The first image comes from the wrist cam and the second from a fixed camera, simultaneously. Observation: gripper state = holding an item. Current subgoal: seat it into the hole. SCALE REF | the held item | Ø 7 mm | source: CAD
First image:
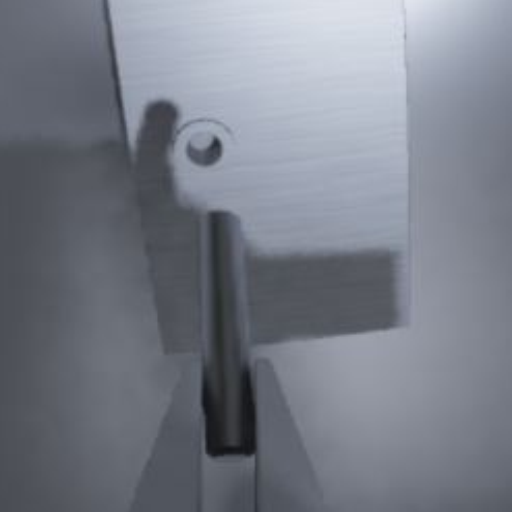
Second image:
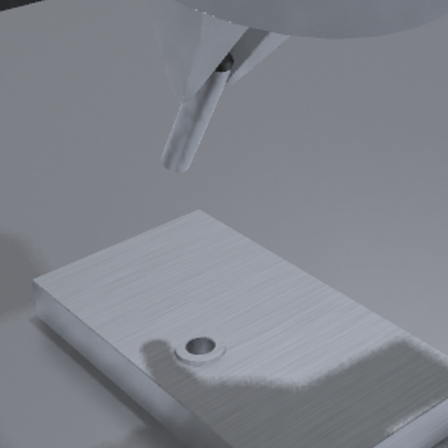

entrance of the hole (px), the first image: (204, 149)
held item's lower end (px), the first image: (218, 216)
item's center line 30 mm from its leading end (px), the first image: (228, 402)
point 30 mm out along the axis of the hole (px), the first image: (205, 213)
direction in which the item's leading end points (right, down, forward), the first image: [-0.05, -0.79, 0.61]
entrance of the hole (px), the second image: (200, 345)
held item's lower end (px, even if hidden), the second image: (175, 162)
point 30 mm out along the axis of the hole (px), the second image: (191, 245)
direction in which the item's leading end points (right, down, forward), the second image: [-0.29, 0.43, 0.85]
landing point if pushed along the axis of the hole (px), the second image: (189, 326)
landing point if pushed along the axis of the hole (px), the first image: (214, 112)
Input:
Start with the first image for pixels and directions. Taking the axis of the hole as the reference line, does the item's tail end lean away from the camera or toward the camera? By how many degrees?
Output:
away, 34°
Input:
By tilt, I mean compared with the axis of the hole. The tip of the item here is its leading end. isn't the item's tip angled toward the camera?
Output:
yes
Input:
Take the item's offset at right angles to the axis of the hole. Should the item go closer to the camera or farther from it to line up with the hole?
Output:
Farther
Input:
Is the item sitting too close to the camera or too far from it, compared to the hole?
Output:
Too close
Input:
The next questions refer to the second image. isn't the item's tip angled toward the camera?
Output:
no
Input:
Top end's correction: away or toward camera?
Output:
away
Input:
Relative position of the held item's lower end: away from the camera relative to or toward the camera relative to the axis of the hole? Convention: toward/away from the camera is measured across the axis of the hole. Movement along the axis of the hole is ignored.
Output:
away
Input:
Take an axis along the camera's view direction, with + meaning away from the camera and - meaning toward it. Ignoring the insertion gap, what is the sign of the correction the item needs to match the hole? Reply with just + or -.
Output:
-
